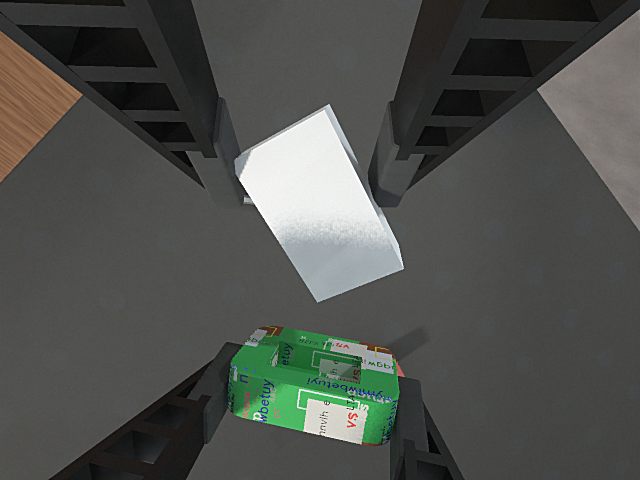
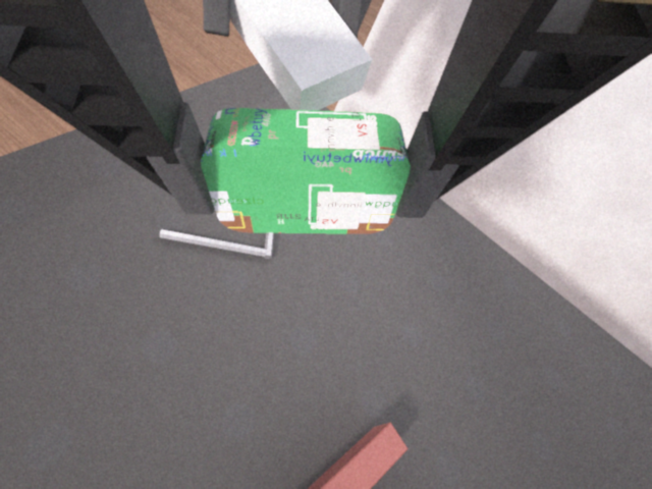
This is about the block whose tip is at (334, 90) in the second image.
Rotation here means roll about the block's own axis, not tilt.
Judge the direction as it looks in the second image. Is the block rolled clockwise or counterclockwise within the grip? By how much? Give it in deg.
counterclockwise, 9 degrees
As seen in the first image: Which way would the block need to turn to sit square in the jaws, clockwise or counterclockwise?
counterclockwise
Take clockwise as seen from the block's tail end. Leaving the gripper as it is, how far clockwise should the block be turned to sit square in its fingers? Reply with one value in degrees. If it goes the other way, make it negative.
-9
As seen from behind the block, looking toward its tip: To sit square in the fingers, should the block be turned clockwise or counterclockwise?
counterclockwise
